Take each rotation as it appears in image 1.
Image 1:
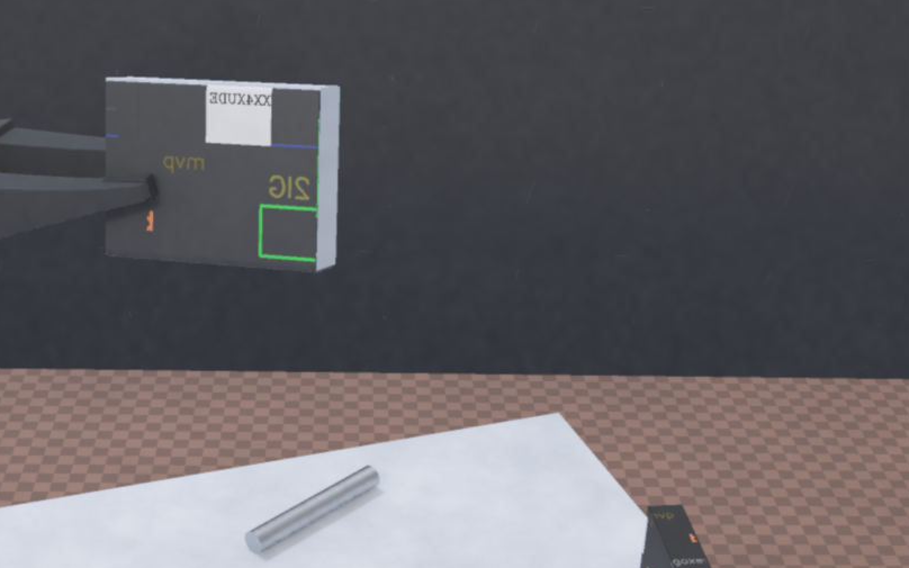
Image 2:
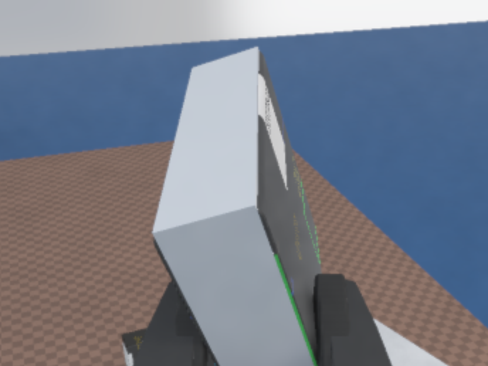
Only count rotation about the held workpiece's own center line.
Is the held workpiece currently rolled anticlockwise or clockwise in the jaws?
clockwise
